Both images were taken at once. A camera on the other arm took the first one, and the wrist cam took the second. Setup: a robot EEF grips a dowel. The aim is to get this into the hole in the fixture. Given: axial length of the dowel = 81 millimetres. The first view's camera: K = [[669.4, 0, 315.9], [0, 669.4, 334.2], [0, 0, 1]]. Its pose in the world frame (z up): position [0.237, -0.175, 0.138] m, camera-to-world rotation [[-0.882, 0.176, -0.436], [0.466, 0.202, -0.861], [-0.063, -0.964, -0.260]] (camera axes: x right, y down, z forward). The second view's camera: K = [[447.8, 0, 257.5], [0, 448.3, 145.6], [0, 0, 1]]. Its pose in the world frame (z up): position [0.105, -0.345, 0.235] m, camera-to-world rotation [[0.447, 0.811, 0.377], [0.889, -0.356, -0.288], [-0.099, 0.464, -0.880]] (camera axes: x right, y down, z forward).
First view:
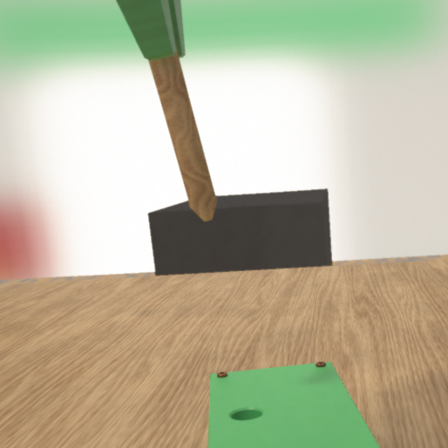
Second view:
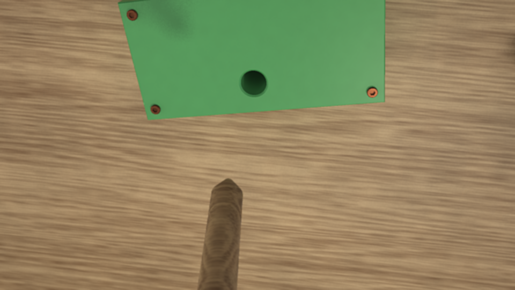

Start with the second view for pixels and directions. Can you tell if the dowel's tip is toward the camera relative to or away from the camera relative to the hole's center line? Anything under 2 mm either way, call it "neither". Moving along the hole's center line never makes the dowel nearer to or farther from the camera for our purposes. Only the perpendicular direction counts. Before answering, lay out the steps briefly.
The second view: tip at (228, 181), hole at (253, 83)
The first view: tip at (208, 220), hole at (246, 413)
Let g be the gap along the axis, d the offset away from the second view's camera, and s the offset to the right in the second view
s ≈ 1.7 mm
In the second view it looks 31.3 mm out along the axis: 0.35 g + 0.93 d - 0.01 s = 31.3
In the first view it looks 66.6 mm out along the axis: 0.93 g + 0.14 d - 0.33 s = 66.6
Solving: g = 71.2 mm, d = 6.9 mm
Final answer: away
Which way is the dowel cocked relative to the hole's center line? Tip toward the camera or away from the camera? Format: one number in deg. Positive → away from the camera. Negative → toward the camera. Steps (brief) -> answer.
If it were straight, the dowel would be seen about 34° from end-on
It's seen about 41° from end-on
Its back end leans 41 - 34 = 7° away from the camera, so its tip points toward the camera
Final answer: -7
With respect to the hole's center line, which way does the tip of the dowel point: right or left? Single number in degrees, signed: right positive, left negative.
-7
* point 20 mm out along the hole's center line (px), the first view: (241, 361)
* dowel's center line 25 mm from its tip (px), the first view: (187, 145)
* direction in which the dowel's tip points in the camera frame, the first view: [0.21, 0.92, 0.34]
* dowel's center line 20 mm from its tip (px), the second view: (223, 229)
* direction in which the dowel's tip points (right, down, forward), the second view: [0.02, -0.60, 0.80]
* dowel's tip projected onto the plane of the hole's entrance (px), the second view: (253, 97)
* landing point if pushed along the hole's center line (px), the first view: (228, 414)
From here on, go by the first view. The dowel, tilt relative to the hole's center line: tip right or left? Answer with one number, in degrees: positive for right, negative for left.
+9
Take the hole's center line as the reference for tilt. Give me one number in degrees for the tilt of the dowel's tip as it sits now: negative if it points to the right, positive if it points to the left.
-9°
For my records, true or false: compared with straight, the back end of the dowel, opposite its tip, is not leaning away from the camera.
True
